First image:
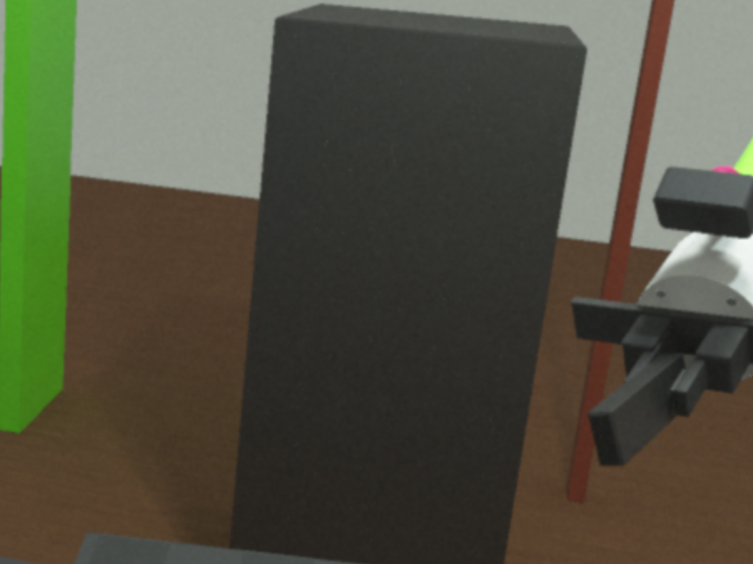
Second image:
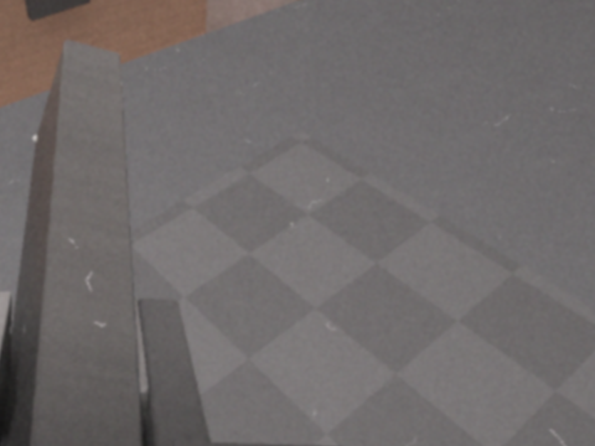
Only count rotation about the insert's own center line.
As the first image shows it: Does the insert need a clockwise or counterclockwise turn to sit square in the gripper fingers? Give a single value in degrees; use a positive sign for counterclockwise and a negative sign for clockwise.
-13
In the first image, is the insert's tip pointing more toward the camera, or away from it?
Toward
